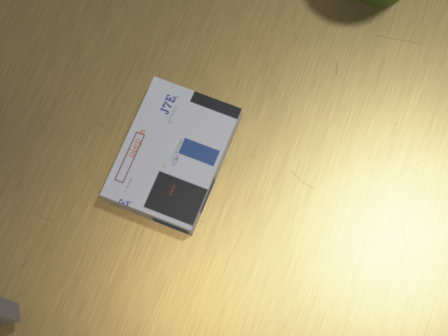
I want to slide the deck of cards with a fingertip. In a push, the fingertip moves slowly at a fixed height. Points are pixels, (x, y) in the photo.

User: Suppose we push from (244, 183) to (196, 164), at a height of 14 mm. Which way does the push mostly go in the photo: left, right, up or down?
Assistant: left

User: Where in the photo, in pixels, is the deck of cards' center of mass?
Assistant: (173, 155)

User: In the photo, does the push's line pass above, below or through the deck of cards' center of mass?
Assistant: Through it

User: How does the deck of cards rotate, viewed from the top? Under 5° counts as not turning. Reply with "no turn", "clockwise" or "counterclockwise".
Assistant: no turn
